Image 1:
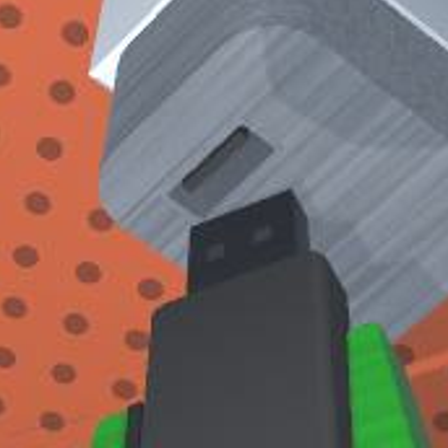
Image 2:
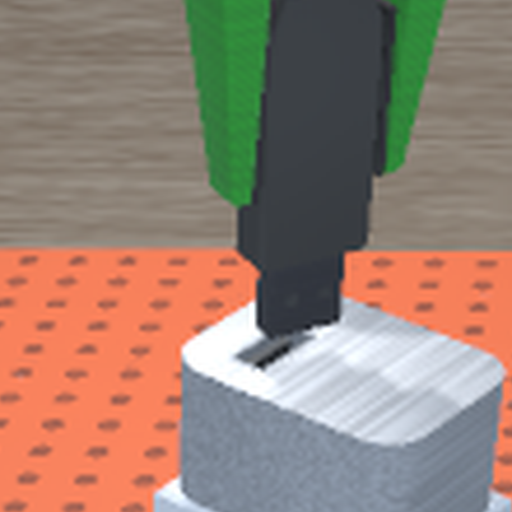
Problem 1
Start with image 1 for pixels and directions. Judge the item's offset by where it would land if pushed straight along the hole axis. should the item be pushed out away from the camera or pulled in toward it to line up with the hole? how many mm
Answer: pulled in toward the camera, 2.5 mm
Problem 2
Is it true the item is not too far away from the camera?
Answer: No
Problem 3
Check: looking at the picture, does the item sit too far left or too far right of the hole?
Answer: Too far right
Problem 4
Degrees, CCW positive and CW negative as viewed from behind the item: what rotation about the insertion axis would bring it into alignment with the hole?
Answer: 23°
